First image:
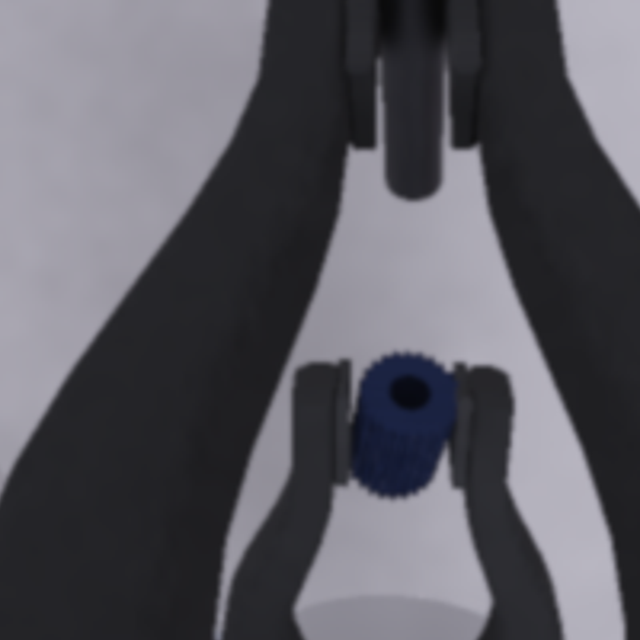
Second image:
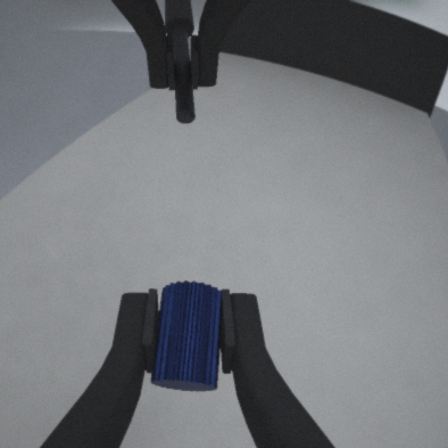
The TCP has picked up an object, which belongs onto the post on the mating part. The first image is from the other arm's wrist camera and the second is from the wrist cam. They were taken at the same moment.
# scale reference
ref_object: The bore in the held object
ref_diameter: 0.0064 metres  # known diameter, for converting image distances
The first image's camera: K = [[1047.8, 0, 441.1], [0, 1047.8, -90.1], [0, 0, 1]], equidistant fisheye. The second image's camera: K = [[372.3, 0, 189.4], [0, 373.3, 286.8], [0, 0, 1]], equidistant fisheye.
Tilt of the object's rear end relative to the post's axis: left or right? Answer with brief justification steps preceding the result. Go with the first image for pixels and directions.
Leading end at [410, 392]
20 mm back along its center line: [393, 452]
If it were straight, that would be at [411, 446]
The difference has a component of 17.7 px left
At about 6.15 px/mm, that's 17.7 / 6.15 = 2.9 mm
Its rear end leans asin(2.9 / 20) = 8° that way, so its leading end points right
Answer: Left
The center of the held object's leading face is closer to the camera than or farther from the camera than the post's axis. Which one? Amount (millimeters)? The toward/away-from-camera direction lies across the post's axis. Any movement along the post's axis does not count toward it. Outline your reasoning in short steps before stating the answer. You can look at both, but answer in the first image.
The first image: leading end at [410, 392], post at [413, 184]
The second image: leading end at [192, 294], post at [185, 119]
Let g be the gap along the axis, d the offset away from the first image's camera, and s the offset to the right in the first image
s ≈ -0.9 mm
In the first image it looks 31.6 mm out along the axis: 0.62 g - 0.78 d - 0.01 s = 31.6
In the second image it looks 41.8 mm out along the axis: 0.69 g + 0.72 d + 0.04 s = 41.8
Solving: g = 56.2 mm, d = 4.2 mm
Answer: Farther, 4.2 mm
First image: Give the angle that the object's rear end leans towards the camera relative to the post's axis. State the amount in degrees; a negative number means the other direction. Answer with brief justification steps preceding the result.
Leading end at [410, 392]
20 mm back along its center line: [393, 452]
If it were straight, that would be at [411, 446]
The difference has a component of 6.1 px closer to the camera
At about 5.37 px/mm, that's 6.1 / 5.37 = 1.1 mm
Its rear end leans asin(1.1 / 20) = 3° that way, so its leading end points farther from the camera
Answer: +3
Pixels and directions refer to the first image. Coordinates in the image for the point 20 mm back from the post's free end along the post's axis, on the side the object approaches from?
[414, 287]
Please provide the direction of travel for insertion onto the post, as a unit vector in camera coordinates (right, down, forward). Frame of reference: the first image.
[0.01, -0.81, -0.59]
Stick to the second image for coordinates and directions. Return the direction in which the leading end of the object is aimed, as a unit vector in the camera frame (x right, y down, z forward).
[0.09, -0.91, 0.40]
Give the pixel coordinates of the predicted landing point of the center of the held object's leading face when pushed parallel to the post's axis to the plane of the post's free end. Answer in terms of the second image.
[183, 128]
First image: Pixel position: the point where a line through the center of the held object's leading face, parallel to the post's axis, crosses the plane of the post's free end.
[405, 153]
